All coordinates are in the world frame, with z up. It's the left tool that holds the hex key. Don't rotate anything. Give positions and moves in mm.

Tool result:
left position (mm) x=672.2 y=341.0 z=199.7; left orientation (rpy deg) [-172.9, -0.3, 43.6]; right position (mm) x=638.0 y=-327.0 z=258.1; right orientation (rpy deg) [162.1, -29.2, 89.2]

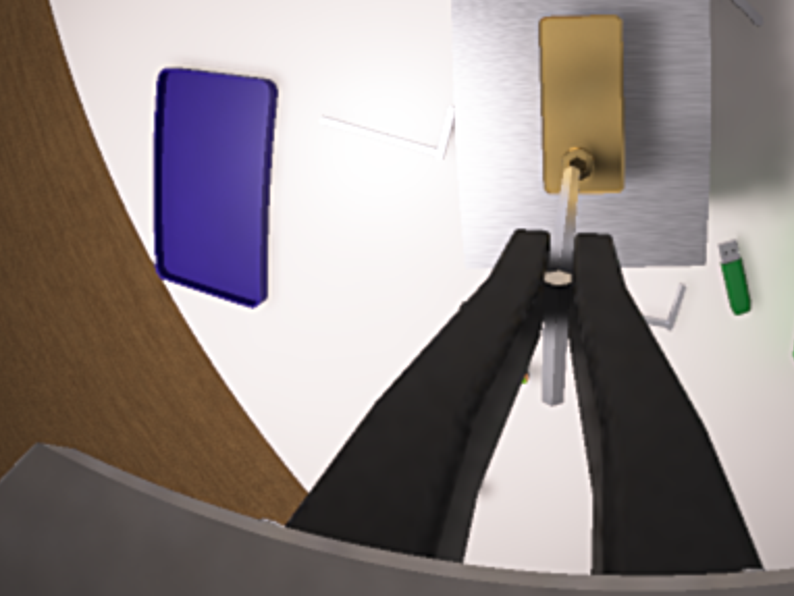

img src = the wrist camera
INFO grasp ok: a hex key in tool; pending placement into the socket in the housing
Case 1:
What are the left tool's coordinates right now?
x=672.2 y=341.0 z=199.7

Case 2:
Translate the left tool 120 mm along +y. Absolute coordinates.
x=672.2 y=461.0 z=199.7
